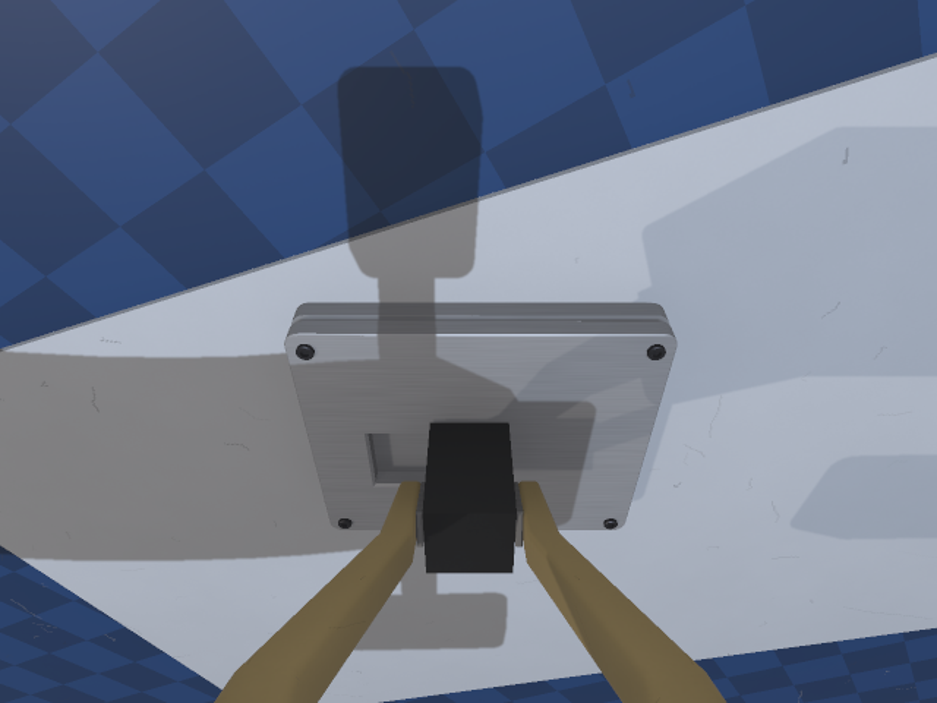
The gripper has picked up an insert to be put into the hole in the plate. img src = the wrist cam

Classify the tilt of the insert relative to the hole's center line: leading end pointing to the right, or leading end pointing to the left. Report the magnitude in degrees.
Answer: 0°
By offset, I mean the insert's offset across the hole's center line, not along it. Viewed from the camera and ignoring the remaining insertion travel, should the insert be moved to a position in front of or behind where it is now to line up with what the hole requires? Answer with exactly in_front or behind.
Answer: behind
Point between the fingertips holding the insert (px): (469, 497)
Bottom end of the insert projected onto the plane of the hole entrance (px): (469, 444)
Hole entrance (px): (410, 461)
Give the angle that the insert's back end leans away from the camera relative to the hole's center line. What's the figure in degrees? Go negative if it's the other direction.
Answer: -7
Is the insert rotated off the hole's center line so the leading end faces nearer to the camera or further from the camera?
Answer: Further
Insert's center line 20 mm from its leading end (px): (469, 501)
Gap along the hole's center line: 2.6 mm
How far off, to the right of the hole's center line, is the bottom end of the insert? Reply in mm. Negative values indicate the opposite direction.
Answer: 18.0
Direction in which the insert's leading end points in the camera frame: [0.00, -0.55, 0.84]
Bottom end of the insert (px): (469, 451)
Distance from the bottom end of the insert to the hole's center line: 20.1 mm
